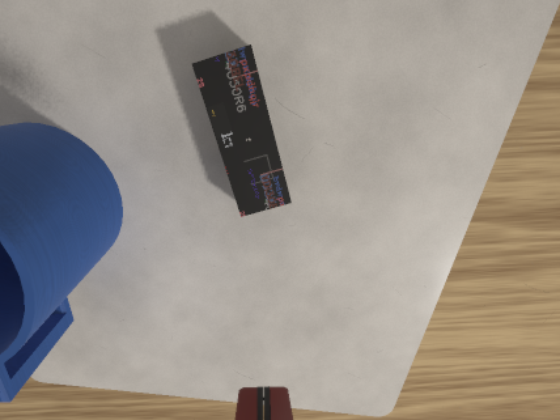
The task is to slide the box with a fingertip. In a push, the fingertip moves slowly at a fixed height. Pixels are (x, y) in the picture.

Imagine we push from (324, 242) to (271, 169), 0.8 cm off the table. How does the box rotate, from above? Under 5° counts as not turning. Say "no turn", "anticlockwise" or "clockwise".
no turn
